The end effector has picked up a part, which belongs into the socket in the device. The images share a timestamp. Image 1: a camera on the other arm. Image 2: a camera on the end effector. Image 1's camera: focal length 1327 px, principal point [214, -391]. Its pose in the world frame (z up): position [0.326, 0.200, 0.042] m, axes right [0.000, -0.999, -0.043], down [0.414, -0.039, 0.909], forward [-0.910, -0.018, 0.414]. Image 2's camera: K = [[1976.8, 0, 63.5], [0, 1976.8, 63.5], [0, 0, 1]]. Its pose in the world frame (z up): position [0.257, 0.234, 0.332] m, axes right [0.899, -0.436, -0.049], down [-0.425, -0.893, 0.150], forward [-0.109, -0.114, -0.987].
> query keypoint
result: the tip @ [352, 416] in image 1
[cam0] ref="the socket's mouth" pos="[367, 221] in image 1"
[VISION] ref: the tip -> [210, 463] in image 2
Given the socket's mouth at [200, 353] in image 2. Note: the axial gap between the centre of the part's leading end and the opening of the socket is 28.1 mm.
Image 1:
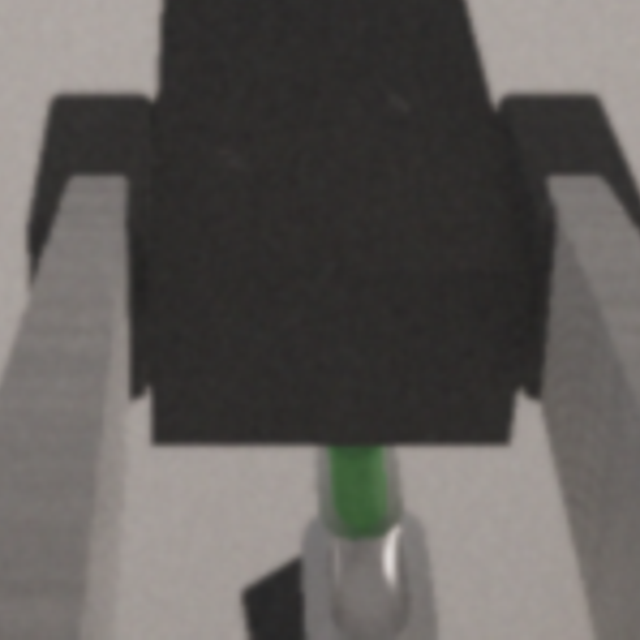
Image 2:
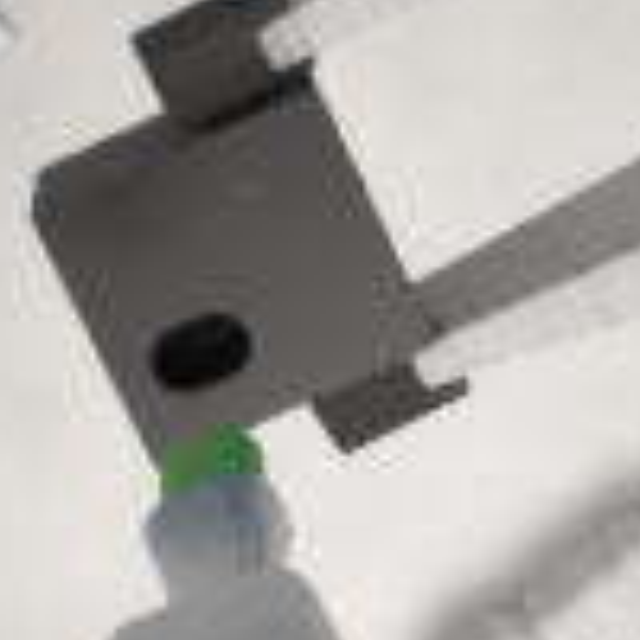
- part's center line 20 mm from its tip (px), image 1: [362, 529]
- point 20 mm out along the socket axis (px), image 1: [357, 365]
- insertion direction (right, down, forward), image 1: [0.00, -0.91, -0.41]
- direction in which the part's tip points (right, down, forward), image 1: [-0.10, -0.89, -0.44]
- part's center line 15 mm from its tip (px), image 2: [221, 559]
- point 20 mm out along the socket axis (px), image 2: [209, 429]
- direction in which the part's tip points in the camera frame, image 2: [0.02, -0.29, 0.96]
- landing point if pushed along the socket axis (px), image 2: [197, 352]
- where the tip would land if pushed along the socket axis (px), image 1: [364, 220]
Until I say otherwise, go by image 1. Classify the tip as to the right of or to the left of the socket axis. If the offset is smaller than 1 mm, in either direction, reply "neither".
neither
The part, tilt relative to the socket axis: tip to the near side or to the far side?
near side
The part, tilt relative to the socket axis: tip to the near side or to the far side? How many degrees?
3° to the near side
